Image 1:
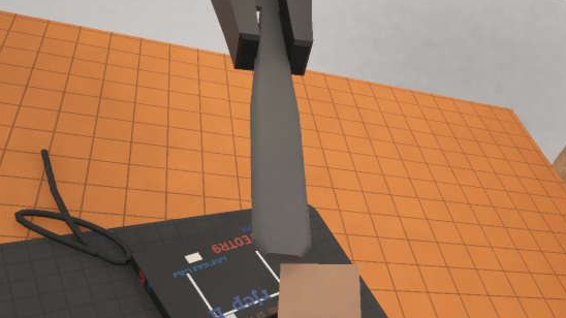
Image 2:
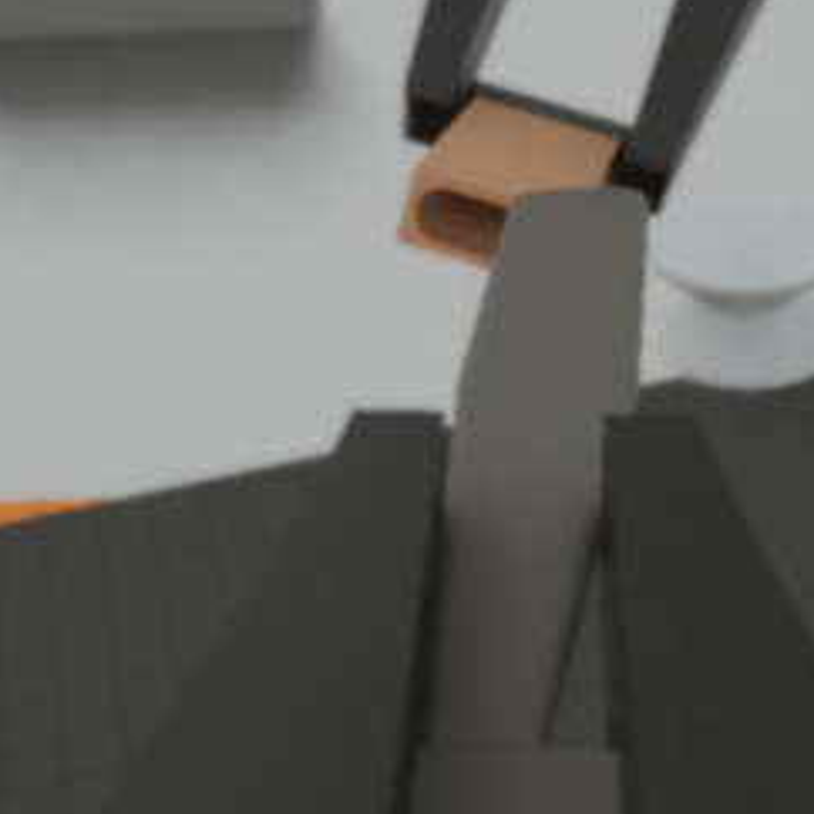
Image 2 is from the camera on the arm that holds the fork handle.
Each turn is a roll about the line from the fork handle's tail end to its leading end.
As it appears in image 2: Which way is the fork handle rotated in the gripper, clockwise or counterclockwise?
counterclockwise
